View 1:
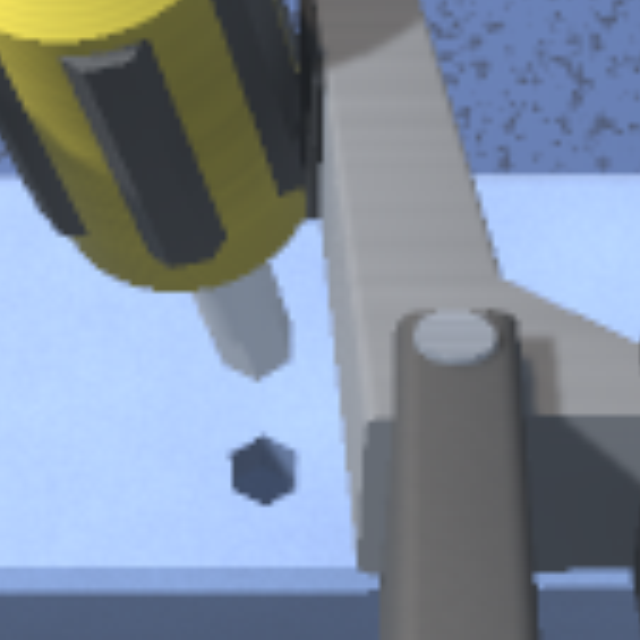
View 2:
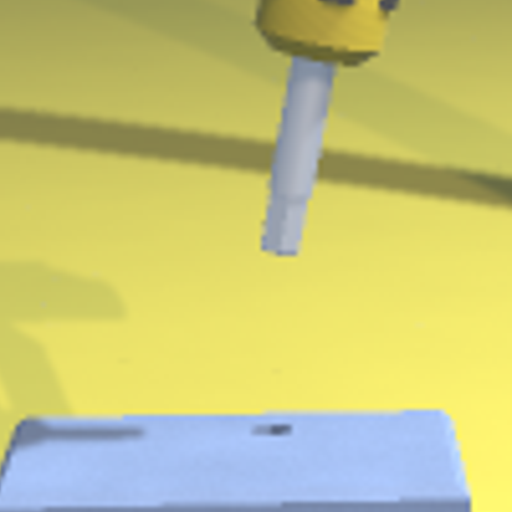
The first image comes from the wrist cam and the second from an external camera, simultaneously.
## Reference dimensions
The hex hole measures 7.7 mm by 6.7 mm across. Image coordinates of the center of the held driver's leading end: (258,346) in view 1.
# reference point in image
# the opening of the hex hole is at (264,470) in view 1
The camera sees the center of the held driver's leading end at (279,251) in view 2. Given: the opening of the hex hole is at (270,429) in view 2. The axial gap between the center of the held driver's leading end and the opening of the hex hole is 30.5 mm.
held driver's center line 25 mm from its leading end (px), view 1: (210,228)
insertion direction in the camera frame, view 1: [0.00, 0.50, 0.87]
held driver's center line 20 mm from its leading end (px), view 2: (300,132)
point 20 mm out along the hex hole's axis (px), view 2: (268,313)
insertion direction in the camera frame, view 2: [-0.01, 0.97, 0.25]
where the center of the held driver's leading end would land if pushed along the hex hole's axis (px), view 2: (282,430)
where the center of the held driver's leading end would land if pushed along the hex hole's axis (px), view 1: (245,466)
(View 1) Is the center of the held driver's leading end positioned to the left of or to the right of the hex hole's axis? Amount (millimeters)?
2 mm left
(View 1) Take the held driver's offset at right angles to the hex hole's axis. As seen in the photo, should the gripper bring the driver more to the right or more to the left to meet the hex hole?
It should bring it more to the right.
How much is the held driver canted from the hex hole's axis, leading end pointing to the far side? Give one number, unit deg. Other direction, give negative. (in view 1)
2
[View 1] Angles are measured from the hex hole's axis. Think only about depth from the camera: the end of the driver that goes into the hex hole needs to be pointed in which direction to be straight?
Toward the camera
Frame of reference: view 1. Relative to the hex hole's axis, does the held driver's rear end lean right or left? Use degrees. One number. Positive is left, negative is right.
11
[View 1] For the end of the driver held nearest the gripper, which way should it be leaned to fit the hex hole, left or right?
right
